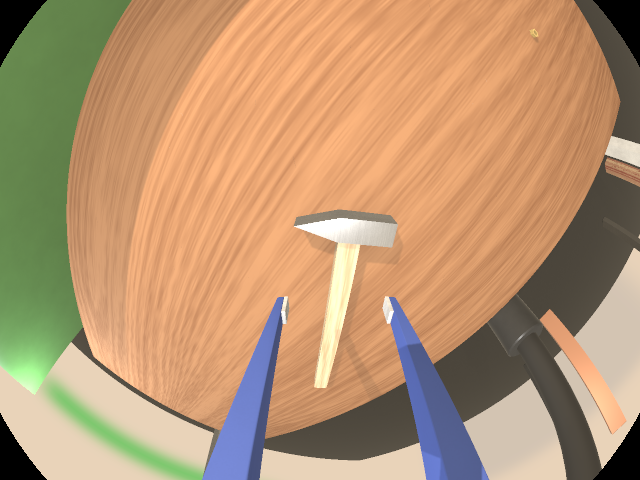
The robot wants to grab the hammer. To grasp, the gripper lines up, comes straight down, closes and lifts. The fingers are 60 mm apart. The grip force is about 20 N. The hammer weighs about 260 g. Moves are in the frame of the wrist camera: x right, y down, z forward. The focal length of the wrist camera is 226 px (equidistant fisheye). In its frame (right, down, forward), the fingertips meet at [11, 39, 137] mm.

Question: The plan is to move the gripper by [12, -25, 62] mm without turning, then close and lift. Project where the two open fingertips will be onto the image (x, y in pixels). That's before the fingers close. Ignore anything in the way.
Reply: [311, 255] and [377, 256]

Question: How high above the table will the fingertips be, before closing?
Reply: 8 mm

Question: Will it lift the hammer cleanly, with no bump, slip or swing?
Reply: Yes
